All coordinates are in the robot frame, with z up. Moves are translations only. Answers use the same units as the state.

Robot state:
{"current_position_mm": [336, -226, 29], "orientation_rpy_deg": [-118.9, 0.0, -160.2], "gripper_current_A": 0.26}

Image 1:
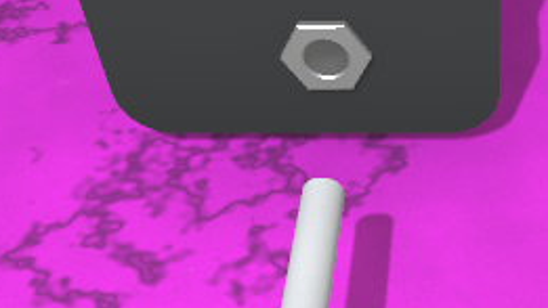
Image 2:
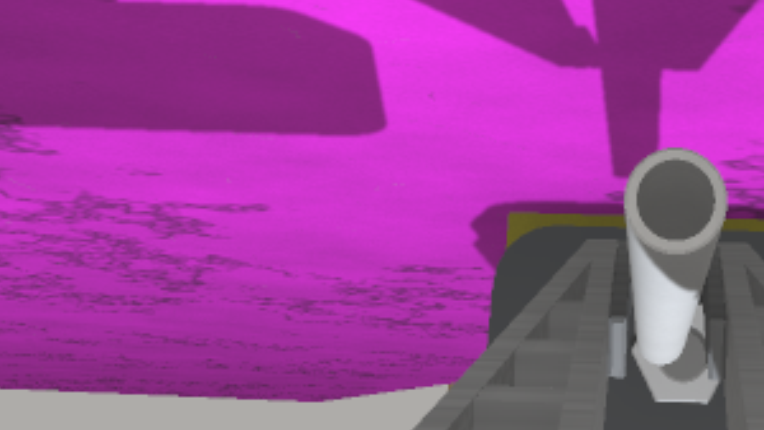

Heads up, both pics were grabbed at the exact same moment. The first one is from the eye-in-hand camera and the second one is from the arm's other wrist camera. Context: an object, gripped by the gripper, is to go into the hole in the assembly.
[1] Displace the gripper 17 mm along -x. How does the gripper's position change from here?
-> [-17, 0, 0]
